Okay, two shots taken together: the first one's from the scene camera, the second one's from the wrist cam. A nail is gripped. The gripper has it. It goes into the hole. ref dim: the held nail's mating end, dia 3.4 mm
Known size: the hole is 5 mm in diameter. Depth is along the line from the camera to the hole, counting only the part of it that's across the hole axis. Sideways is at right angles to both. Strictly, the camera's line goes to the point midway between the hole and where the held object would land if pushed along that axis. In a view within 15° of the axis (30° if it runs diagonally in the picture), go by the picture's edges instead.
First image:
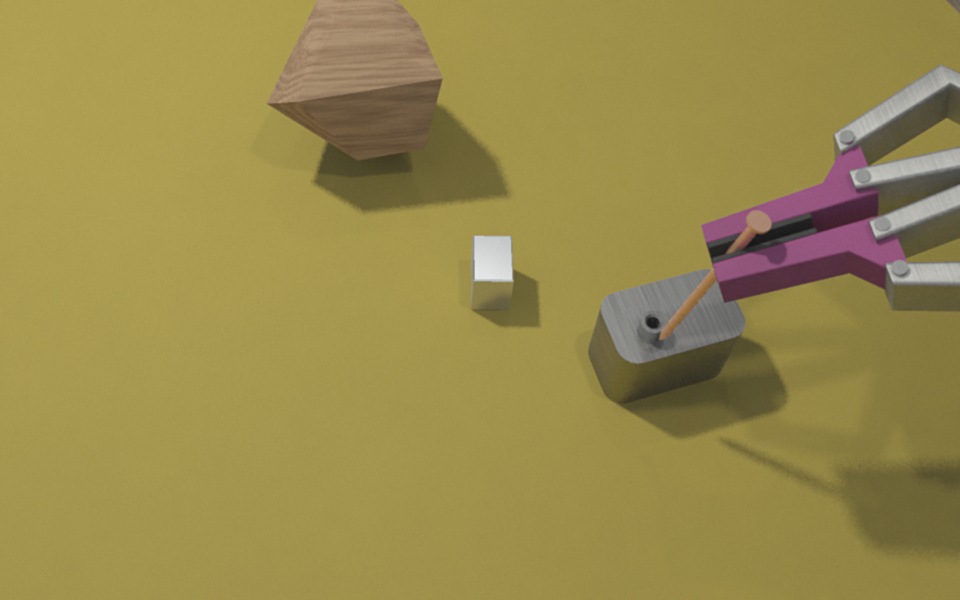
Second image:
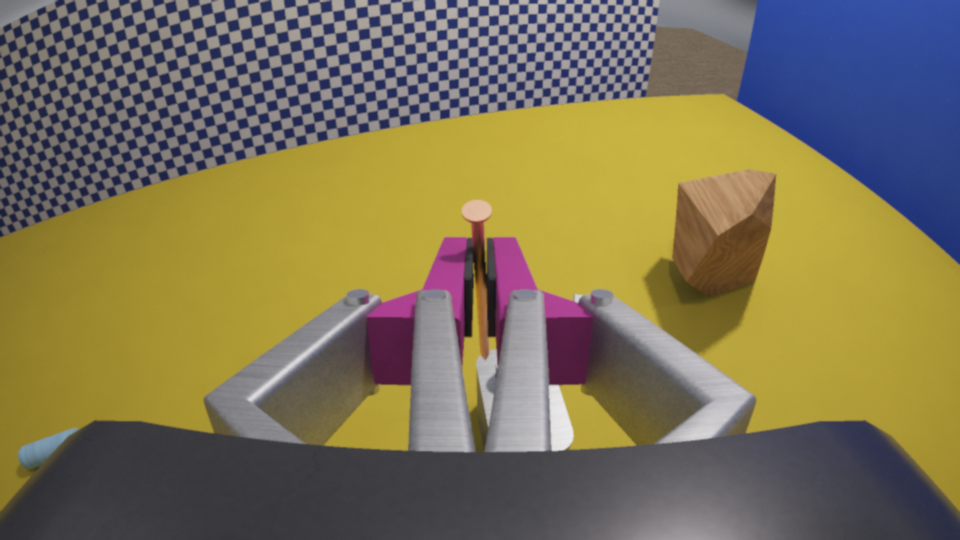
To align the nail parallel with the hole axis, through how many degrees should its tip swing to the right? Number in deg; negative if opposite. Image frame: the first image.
10
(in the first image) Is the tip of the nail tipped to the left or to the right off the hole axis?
left
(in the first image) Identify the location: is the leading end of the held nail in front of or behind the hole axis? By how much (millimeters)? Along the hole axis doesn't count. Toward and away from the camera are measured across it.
7.4 mm in front
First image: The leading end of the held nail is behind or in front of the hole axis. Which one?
in front
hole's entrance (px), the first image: x=653, y=321
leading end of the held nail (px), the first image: x=660, y=339
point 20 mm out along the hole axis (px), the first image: x=664, y=294
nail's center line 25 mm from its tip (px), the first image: x=687, y=307
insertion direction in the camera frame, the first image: [-0.04, 0.49, 0.87]
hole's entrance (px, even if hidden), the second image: x=507, y=364
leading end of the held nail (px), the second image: x=485, y=360
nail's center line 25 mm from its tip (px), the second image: x=483, y=325
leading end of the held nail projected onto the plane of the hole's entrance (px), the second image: x=485, y=363
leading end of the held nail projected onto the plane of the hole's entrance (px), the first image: x=658, y=342
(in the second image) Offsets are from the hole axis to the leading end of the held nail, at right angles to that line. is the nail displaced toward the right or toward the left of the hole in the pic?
toward the left
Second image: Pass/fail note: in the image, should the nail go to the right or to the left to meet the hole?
To the right
